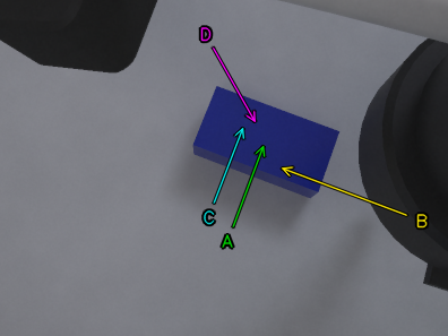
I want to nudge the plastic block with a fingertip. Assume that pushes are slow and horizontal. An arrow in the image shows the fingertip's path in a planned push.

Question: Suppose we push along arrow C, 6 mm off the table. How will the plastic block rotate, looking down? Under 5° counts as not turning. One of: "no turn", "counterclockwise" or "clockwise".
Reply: clockwise
